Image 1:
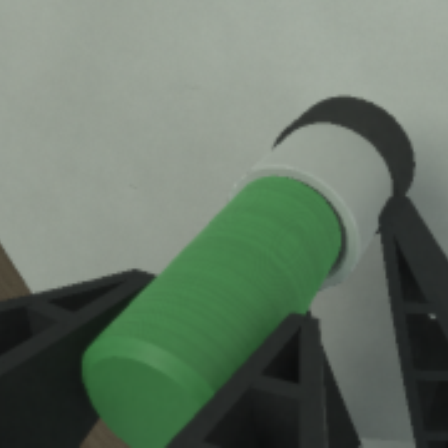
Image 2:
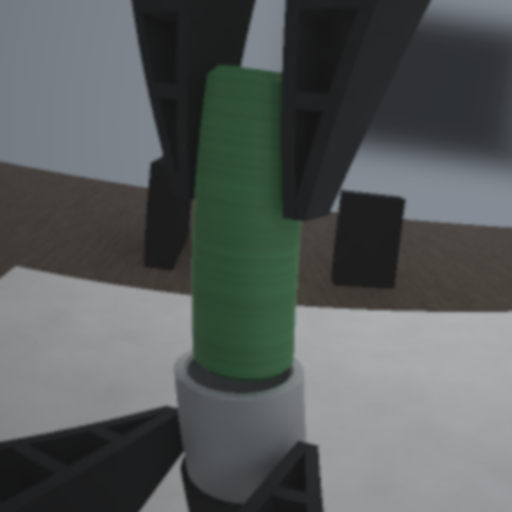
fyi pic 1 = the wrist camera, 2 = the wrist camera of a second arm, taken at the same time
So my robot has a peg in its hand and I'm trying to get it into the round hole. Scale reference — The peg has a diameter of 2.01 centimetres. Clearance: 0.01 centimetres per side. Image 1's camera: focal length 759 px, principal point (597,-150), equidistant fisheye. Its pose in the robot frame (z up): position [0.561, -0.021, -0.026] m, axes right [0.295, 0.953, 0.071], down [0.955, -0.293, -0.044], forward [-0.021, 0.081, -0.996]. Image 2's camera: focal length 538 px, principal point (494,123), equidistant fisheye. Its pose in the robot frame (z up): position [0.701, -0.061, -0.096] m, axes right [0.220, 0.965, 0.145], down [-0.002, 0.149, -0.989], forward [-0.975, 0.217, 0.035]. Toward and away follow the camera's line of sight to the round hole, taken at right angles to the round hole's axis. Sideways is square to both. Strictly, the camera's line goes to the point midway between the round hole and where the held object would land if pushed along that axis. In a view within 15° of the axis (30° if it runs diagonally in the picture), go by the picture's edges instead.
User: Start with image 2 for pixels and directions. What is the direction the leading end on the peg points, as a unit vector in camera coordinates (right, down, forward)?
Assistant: [-0.13, 0.99, -0.02]
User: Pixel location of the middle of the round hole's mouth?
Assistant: (238,366)
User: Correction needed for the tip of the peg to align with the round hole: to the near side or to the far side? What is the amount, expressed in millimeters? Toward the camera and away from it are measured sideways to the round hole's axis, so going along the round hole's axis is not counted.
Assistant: Near side, 1.5 mm
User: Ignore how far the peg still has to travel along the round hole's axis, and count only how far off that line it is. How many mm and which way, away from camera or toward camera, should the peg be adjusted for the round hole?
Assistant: 1.5 mm toward the camera.
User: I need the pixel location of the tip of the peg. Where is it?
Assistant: (243,361)
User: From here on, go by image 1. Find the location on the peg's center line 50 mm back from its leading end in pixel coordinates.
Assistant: (165,391)
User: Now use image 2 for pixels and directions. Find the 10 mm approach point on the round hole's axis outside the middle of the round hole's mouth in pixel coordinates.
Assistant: (236,318)
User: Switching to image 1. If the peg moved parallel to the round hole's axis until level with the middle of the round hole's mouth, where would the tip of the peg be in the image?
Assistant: (289,222)
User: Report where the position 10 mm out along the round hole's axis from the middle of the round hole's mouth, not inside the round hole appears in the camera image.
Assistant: (269,256)
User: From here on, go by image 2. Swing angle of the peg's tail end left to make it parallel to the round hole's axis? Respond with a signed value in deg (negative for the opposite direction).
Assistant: 2
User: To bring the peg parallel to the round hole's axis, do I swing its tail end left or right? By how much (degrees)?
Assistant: Left, 2°
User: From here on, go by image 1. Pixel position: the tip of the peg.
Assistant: (288,224)
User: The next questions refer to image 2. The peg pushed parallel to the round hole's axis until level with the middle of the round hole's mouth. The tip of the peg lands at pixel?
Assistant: (243,363)
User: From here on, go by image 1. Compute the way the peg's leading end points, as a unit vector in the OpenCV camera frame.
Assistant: [-0.05, 0.02, 1.00]
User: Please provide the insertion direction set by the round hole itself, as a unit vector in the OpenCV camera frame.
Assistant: [-0.01, 0.03, 1.00]
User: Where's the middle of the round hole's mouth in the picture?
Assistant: (290,231)
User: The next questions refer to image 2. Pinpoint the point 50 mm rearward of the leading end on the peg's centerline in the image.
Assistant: (259,99)
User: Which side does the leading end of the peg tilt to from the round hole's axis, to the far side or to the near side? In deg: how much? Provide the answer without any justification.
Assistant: Far side, 1°
